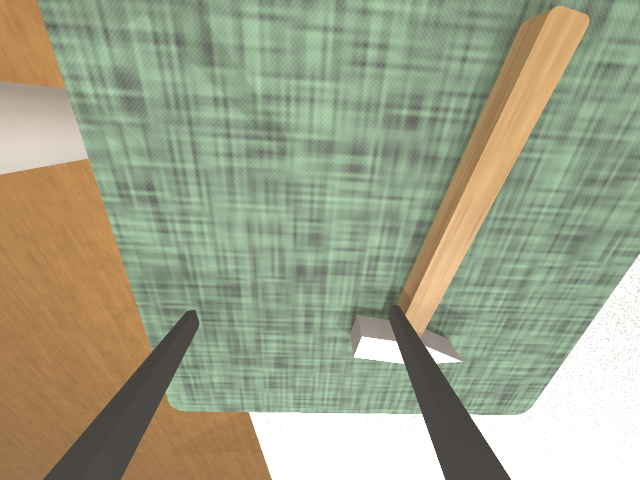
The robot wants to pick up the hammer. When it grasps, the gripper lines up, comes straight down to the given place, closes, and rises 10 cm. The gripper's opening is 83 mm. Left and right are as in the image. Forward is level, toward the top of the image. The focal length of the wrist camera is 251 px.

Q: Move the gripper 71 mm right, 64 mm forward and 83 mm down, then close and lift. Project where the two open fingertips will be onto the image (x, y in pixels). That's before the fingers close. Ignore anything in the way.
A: [345, 141] and [477, 139]

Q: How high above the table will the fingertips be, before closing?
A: 6 mm

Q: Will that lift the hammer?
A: No.

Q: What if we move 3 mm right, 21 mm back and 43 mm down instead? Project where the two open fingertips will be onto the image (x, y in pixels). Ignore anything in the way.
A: [238, 293] and [372, 290]

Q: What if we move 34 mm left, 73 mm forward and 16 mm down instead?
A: [74, 129] and [308, 125]

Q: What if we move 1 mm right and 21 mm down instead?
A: [216, 287] and [380, 283]

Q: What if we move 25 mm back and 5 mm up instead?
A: [204, 367] and [386, 362]

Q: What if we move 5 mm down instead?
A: [201, 309] and [387, 304]

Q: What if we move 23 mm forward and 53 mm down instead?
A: [227, 221] and [369, 218]

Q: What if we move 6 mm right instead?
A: [210, 316] and [402, 311]
